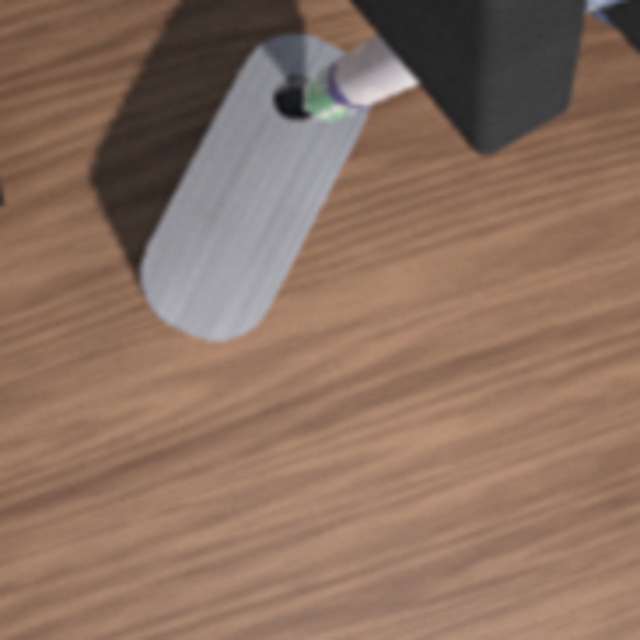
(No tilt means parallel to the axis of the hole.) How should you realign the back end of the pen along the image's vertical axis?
Tilt it up
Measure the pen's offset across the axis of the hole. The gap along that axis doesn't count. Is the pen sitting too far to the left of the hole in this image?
No
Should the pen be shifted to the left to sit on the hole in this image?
Yes
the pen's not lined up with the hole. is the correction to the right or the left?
to the left
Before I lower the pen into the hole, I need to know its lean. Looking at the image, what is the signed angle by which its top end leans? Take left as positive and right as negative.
-3°
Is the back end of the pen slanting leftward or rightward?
It slants rightward.
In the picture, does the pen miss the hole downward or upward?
It misses downward in the picture.
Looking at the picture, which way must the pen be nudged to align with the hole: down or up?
Up
